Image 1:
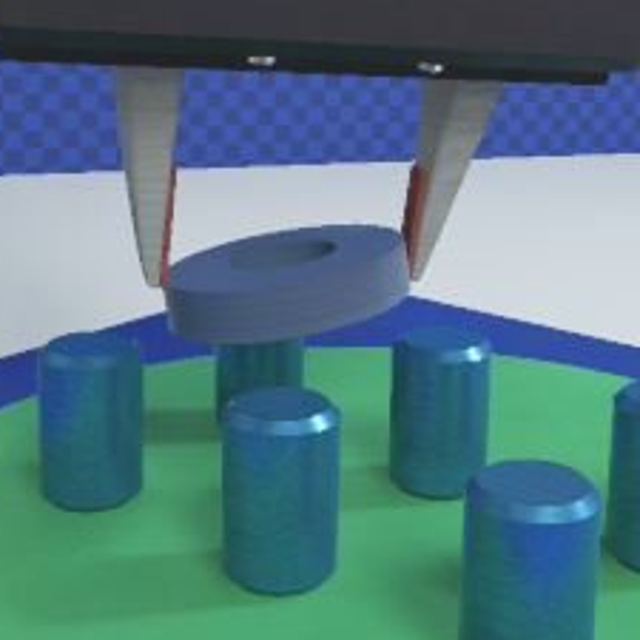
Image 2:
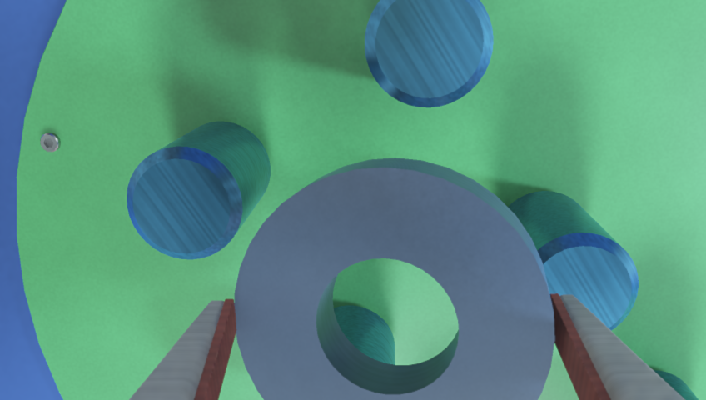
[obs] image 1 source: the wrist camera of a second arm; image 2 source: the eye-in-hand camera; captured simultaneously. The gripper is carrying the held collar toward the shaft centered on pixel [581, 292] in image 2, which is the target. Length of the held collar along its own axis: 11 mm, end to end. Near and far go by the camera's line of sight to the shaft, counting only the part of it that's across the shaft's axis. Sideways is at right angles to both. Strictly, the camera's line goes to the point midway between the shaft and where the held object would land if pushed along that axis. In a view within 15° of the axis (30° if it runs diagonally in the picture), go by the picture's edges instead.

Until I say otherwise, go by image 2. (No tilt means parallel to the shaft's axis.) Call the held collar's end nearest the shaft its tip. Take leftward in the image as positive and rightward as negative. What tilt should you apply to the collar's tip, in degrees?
7°

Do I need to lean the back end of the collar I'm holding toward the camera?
No.

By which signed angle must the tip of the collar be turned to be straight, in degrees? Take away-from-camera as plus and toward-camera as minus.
-7°

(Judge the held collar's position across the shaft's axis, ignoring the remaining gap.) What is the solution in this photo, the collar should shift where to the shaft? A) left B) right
B

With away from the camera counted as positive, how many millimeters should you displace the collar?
14.3 mm

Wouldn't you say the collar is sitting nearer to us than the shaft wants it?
Yes

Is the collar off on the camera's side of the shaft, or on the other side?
the camera's side
